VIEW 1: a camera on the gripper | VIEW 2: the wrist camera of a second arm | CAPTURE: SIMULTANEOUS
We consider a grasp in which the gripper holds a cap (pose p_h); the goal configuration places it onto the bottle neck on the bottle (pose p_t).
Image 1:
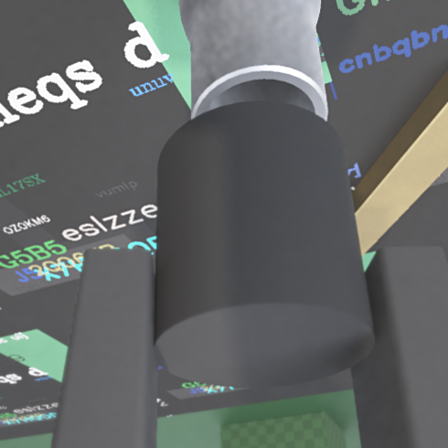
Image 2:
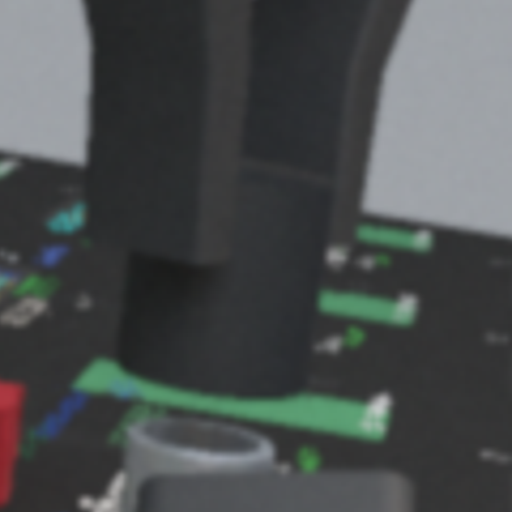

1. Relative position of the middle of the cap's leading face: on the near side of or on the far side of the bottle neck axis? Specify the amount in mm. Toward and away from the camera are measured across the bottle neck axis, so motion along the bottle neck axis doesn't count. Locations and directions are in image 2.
Far side, 2 mm
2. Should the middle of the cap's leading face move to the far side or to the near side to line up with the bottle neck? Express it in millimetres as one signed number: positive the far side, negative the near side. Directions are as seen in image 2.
-2
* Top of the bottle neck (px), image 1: (259, 124)
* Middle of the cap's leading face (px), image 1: (250, 171)
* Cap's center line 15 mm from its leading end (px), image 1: (256, 259)
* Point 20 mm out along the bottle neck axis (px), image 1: (268, 235)
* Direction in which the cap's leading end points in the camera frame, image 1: [-0.02, -0.90, 0.43]
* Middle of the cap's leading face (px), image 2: (211, 376)
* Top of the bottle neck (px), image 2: (201, 437)
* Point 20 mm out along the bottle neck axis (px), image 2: (220, 294)
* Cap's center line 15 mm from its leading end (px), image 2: (225, 268)
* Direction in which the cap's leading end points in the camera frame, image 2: [-0.16, 0.92, 0.35]
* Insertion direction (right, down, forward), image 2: [-0.16, 0.92, 0.35]
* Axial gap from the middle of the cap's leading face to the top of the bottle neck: 8 mm
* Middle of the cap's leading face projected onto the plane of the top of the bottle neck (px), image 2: (203, 434)
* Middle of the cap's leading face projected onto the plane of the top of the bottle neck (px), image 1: (247, 127)
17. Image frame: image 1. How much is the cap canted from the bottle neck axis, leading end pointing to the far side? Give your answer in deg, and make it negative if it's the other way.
0.0
